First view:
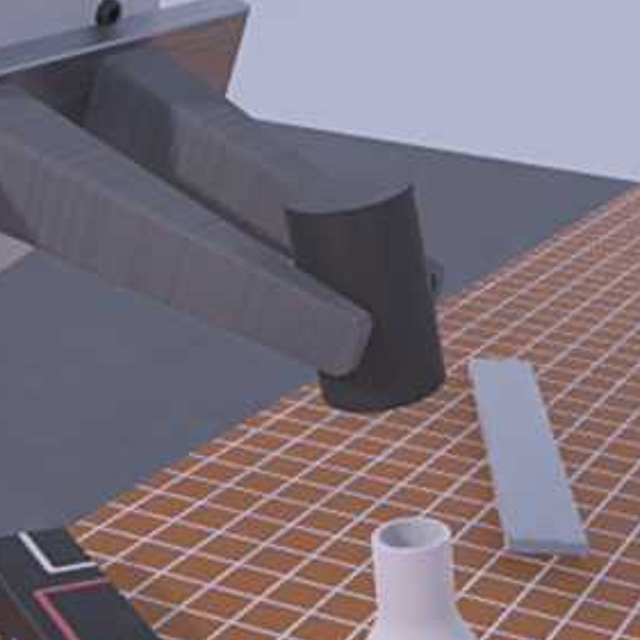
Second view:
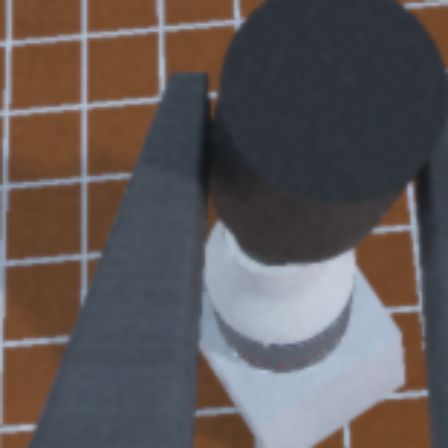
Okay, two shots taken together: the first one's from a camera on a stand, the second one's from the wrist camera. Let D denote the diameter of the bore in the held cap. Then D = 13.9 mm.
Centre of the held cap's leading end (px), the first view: (384, 386)
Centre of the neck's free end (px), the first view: (411, 533)
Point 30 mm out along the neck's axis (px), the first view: (397, 351)
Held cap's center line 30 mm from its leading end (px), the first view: (347, 193)
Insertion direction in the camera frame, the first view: [0.05, 0.93, 0.37]
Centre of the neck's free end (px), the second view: (275, 222)
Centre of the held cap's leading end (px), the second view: (299, 170)
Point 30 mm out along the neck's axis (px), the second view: (268, 149)
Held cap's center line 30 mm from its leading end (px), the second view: (334, 91)
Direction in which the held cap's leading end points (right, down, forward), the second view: [-0.10, 0.31, 0.94]
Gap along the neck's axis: 25.5 mm
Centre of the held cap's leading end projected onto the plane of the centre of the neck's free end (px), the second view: (301, 230)
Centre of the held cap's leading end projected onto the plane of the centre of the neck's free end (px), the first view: (397, 540)
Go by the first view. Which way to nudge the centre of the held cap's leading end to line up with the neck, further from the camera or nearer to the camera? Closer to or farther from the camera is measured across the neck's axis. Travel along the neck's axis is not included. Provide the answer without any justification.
Further
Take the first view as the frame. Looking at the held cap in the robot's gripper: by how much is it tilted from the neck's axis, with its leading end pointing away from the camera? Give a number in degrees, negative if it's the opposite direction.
3
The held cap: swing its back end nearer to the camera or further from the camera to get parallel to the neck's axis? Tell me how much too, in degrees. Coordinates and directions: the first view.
Further, 3°
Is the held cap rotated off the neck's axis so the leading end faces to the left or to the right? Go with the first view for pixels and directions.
Right
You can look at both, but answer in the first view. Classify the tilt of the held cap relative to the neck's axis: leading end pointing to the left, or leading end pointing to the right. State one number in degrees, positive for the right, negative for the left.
6
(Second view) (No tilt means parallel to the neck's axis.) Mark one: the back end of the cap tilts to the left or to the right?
right
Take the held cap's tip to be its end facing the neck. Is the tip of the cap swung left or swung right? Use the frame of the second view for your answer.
It's swung left.
